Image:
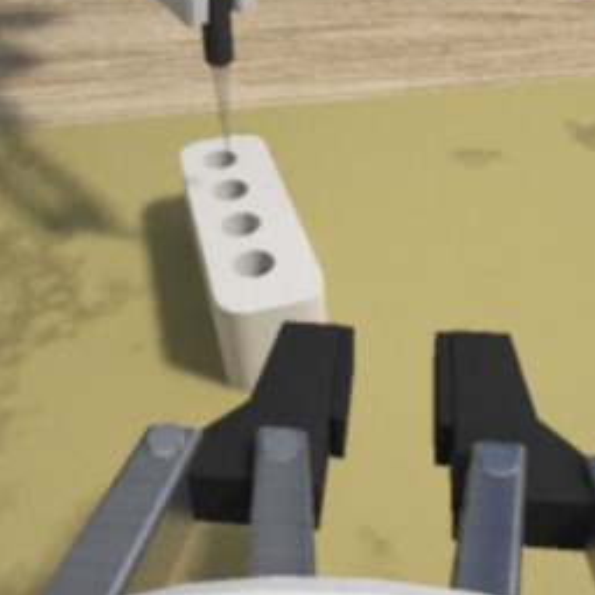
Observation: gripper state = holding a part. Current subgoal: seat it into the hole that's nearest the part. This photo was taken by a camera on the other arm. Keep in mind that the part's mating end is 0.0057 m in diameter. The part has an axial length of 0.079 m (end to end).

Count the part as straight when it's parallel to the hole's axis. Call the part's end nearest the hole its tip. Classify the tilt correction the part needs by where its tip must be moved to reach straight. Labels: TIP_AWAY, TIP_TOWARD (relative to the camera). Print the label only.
TIP_TOWARD

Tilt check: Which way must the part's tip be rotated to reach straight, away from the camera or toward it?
The tip must be rotated 4° toward the camera.

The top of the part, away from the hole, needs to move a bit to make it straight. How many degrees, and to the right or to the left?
2° to the left

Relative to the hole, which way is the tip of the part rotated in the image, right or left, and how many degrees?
Left, 2 degrees

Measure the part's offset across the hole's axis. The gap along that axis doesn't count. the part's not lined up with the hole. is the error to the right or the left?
to the right

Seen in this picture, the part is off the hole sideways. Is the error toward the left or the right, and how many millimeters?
Toward the right, 1.1 mm

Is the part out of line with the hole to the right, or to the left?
right
